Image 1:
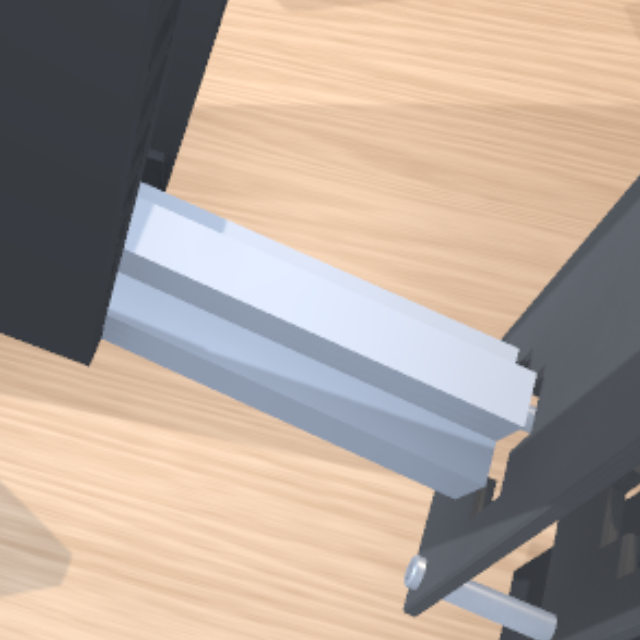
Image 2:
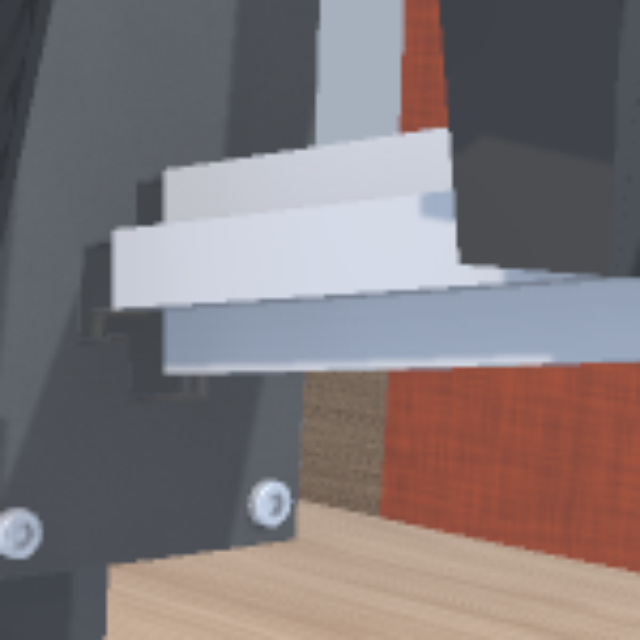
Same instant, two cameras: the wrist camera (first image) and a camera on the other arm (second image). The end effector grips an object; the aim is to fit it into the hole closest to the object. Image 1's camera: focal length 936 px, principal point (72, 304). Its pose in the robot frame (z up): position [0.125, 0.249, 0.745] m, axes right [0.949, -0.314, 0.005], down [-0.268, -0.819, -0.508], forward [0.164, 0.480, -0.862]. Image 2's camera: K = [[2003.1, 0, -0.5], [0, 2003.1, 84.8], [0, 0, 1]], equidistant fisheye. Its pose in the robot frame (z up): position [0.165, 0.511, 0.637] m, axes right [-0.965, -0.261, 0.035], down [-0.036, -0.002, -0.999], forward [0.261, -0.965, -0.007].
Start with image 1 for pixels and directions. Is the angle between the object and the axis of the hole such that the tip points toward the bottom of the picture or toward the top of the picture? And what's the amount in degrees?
down, 3 degrees

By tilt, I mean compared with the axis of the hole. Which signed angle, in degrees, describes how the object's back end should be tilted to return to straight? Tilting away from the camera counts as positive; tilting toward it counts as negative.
+8°

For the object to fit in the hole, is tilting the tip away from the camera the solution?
No

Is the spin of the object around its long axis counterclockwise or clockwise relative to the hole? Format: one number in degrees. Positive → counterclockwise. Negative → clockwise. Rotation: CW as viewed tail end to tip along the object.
-4

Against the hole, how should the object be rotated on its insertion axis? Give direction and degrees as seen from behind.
Anticlockwise 4°
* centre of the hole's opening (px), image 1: (501, 433)
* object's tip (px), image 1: (487, 423)
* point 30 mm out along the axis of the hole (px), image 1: (313, 361)
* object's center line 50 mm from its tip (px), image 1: (184, 288)
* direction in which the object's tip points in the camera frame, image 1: [0.91, 0.41, -0.06]
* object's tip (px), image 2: (194, 272)
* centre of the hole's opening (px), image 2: (172, 291)
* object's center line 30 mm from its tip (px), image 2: (373, 257)
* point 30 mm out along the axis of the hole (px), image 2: (343, 322)
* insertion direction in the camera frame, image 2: [-0.53, -0.02, 0.85]
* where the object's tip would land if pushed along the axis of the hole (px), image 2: (178, 270)
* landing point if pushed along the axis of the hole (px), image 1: (507, 431)
